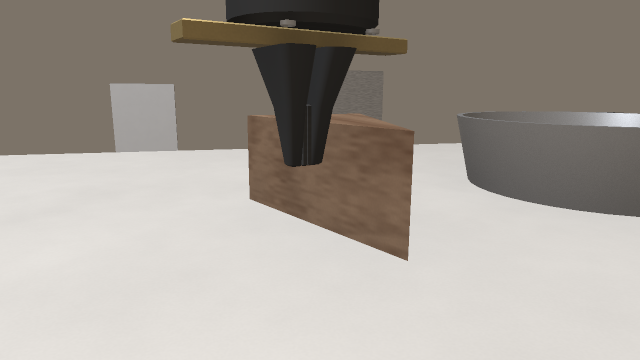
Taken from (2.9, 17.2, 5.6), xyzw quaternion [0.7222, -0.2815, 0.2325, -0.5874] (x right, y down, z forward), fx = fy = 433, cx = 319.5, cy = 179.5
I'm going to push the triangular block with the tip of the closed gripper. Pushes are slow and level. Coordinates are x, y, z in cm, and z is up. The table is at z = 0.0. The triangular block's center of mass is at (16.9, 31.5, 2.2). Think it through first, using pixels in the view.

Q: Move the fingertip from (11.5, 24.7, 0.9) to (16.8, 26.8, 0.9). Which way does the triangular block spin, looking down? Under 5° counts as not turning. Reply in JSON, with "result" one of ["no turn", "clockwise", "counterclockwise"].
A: Center of mass: (330, 165)
Path: (362, 263) to (411, 213)
Looking along the push, its line passes 4.4 cm right of the center of mass.
Pushing on the right turns it counterclockwise.
Answer: {"result": "counterclockwise"}
